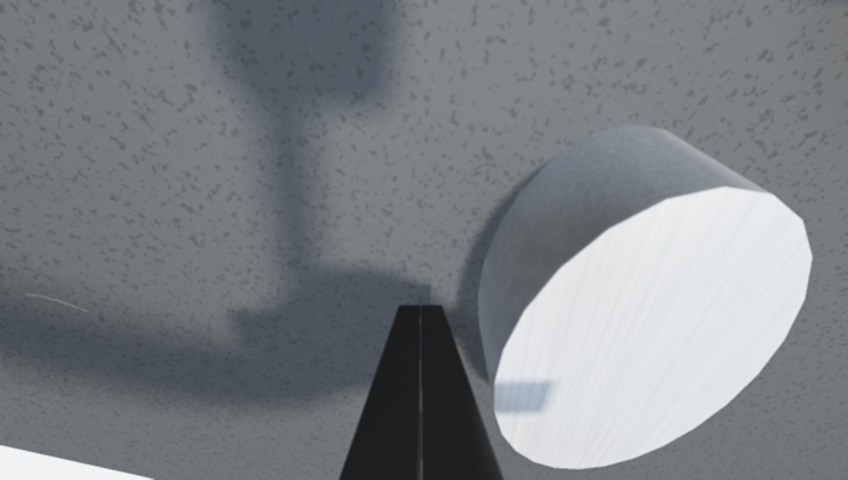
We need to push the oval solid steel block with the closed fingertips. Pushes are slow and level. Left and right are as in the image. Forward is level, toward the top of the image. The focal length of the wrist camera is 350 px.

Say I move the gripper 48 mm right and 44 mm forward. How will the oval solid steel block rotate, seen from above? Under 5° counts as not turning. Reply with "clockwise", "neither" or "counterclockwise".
clockwise

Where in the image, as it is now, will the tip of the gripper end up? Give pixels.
[585, 211]

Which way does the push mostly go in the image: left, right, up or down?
right

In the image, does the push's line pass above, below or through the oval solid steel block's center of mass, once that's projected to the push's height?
Above it

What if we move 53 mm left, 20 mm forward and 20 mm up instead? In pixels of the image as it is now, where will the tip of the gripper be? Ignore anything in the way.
[234, 321]
